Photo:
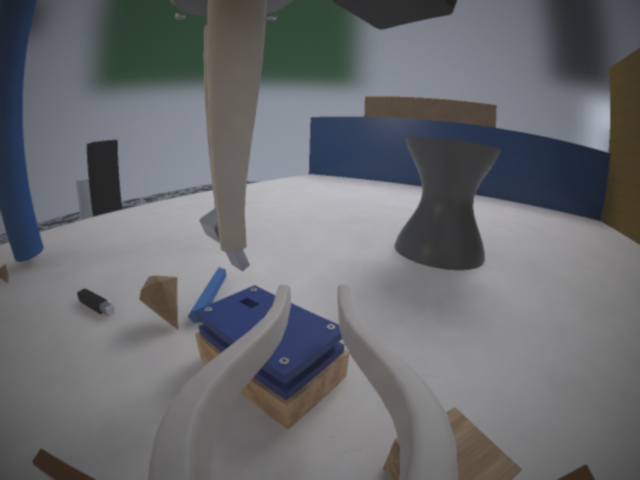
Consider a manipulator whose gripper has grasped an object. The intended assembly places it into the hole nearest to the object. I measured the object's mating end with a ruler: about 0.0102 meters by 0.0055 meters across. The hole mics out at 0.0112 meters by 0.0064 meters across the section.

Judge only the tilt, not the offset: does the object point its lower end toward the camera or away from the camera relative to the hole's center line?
Away
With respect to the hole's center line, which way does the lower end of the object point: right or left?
Right
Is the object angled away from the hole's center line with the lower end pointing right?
Yes
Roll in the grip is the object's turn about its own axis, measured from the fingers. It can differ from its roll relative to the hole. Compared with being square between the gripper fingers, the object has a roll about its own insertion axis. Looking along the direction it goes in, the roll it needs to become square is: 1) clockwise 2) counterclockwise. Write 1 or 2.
1
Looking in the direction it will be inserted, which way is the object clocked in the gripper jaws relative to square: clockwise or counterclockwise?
Counterclockwise
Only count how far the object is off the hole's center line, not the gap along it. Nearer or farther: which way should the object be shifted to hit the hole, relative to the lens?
Farther
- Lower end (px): [240, 265]
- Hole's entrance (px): [249, 302]
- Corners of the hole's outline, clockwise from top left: [238, 301], [247, 297], [259, 304], [251, 308]
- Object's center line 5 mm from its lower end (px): [237, 258]
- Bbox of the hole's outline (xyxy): [238, 297, 259, 308]
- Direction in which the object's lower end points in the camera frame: [0.16, 0.75, 0.64]
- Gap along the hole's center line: 24 mm
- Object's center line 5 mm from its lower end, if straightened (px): [240, 256]
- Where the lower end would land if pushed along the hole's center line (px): [244, 304]
